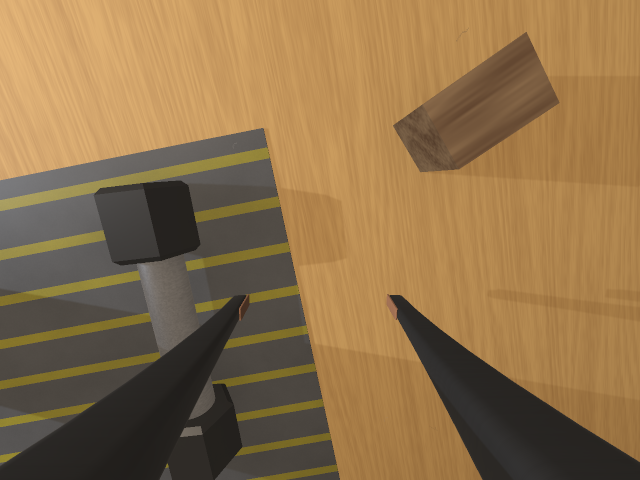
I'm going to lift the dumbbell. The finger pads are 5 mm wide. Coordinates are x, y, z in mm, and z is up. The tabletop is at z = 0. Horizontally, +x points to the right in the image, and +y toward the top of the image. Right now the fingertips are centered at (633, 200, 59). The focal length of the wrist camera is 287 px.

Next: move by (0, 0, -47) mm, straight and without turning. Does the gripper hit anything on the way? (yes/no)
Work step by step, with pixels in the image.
Path of the gripper's tip: (318, 299) to (317, 267)
Height above the table: 59 mm to 11 mm
Nothing is in the way.
Answer: no

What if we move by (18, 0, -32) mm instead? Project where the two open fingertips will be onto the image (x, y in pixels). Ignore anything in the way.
(295, 275) and (404, 275)
